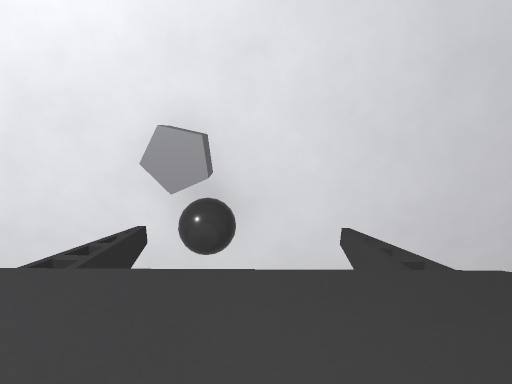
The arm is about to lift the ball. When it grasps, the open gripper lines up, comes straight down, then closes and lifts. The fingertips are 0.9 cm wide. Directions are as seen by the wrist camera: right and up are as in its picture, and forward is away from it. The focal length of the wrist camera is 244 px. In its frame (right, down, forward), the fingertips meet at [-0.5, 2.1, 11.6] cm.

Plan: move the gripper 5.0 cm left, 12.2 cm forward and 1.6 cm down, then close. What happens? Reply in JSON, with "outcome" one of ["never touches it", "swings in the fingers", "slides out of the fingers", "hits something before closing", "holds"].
{"outcome": "holds"}
